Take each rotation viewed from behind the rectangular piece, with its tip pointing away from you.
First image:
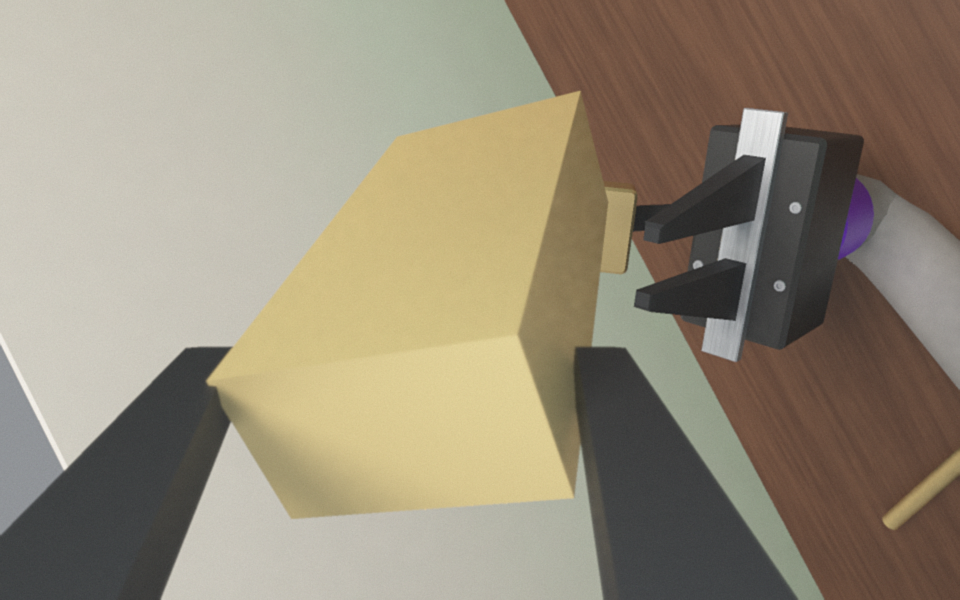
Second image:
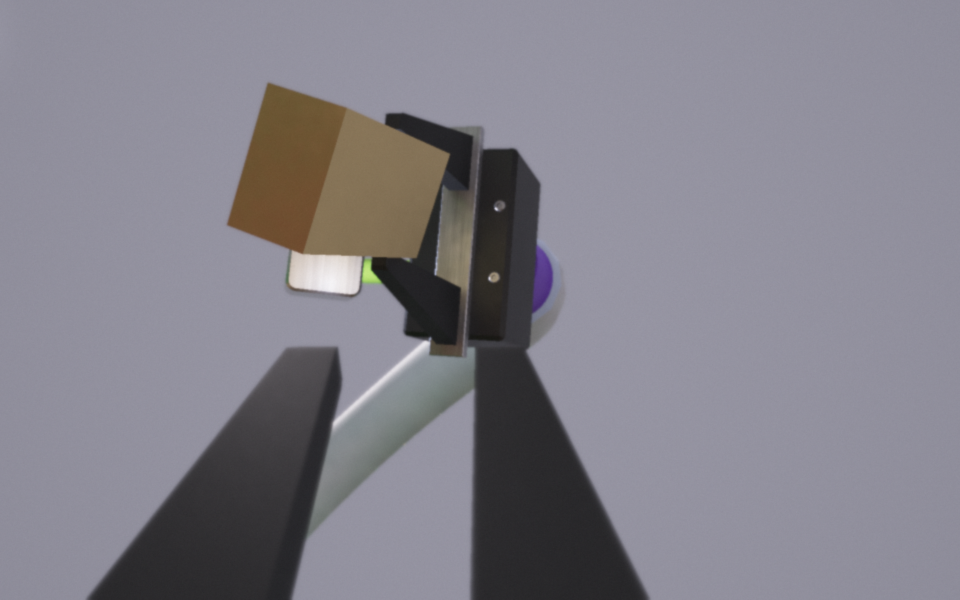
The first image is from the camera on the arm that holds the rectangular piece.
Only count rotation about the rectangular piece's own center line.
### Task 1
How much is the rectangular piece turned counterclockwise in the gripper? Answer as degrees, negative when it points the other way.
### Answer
18

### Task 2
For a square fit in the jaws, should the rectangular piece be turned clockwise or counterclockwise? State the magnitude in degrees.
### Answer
Clockwise, 18°
